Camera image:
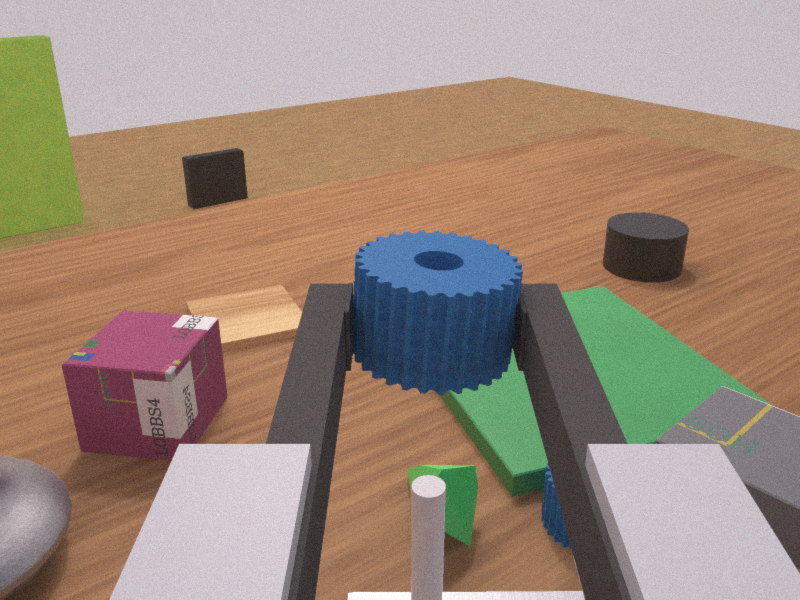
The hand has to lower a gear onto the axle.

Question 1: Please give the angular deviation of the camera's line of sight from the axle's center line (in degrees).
50.6°
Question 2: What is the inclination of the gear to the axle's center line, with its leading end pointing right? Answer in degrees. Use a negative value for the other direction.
-3.6
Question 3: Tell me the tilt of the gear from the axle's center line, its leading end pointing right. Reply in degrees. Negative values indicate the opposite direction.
-3.6
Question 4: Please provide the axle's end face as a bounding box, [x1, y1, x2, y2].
[411, 475, 445, 497]
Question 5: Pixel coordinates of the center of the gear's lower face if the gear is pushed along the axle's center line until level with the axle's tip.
[428, 487]
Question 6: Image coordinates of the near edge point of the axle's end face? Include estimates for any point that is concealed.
[428, 497]
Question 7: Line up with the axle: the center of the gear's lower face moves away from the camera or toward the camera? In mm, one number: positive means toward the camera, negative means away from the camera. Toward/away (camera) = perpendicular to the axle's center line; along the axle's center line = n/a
0
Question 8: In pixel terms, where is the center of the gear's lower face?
[430, 351]
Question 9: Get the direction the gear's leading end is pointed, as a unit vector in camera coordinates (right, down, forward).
[-0.06, 0.90, 0.42]
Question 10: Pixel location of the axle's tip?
[428, 486]
